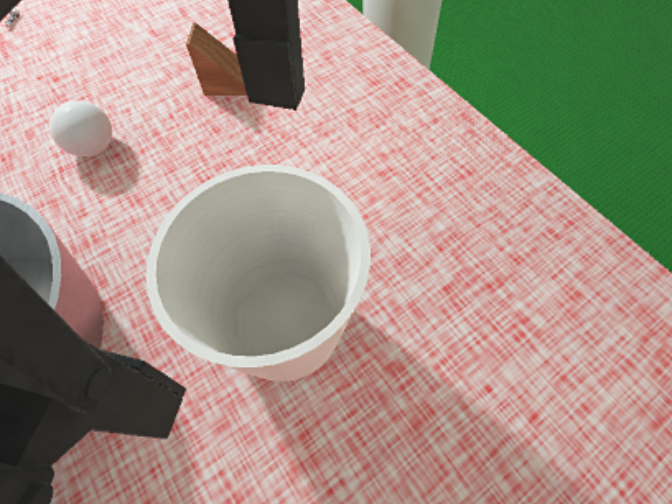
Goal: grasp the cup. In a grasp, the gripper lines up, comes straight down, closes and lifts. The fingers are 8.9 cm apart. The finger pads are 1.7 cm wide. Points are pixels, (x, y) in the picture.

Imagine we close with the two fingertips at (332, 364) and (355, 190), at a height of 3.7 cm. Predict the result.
A finger hits the cup on the way in.
